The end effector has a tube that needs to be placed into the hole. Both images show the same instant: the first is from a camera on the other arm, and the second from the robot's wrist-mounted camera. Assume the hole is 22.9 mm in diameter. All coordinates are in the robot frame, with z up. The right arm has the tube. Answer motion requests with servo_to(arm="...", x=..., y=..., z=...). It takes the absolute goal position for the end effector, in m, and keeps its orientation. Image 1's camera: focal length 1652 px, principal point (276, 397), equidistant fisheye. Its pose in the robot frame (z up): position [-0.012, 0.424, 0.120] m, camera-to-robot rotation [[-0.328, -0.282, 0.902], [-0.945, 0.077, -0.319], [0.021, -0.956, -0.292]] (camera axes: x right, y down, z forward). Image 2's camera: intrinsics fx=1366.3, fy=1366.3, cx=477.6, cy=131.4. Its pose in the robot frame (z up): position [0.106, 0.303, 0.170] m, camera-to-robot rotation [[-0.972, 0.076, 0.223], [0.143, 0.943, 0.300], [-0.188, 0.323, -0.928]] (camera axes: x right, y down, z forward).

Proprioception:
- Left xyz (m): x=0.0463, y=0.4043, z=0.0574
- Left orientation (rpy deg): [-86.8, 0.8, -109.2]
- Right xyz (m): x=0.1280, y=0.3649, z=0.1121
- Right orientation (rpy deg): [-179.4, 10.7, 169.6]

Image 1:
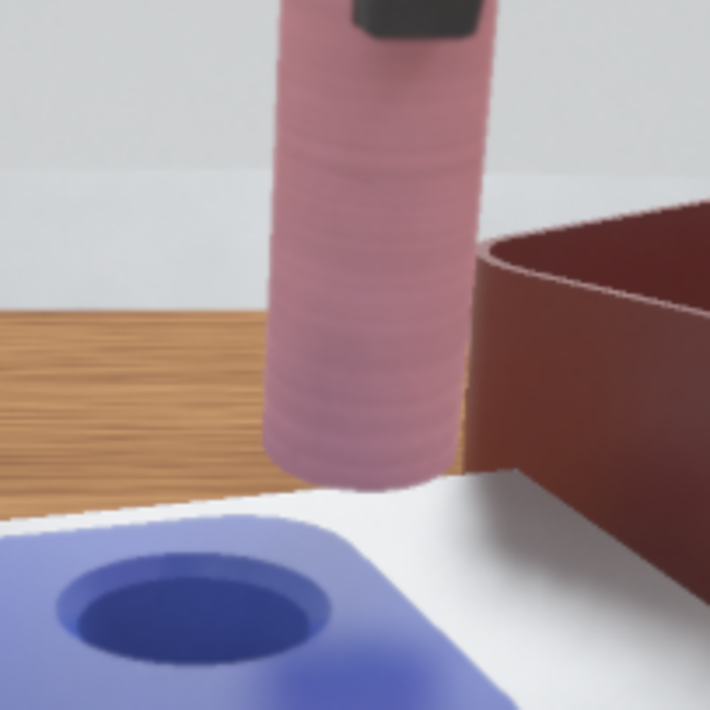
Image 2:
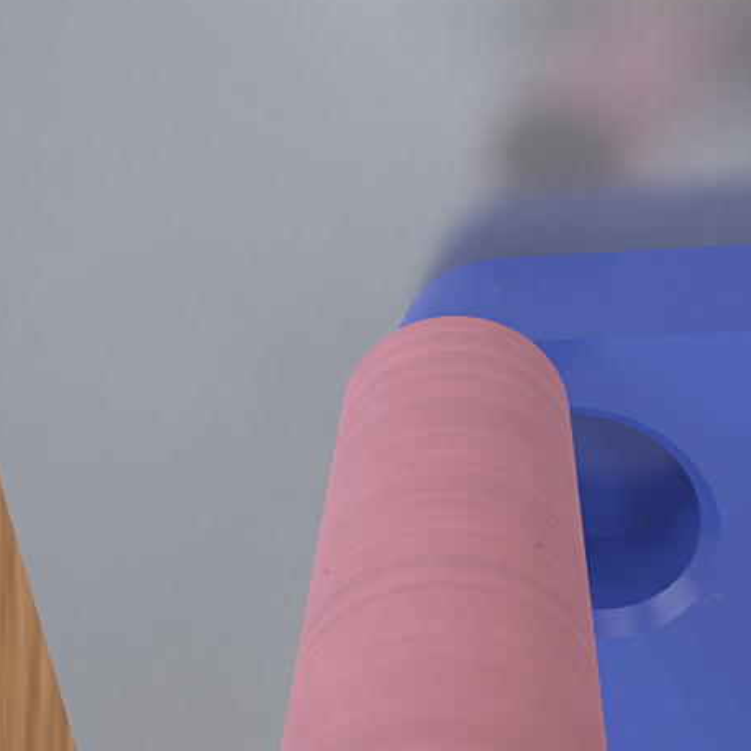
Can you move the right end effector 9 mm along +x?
servo_to(arm="right", x=0.1370, y=0.3649, z=0.1121)
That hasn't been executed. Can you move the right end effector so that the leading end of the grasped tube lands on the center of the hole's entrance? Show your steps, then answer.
Now at x=0.1280, y=0.3649, z=0.1121
Move by x=-0.0076, y=0.0199, z=-0.0123
x: 0.1280 - 0.0076 = 0.1204
y: 0.3649 + 0.0199 = 0.3848
z: 0.1121 - 0.0123 = 0.0998
So: servo_to(arm="right", x=0.1204, y=0.3848, z=0.0998)
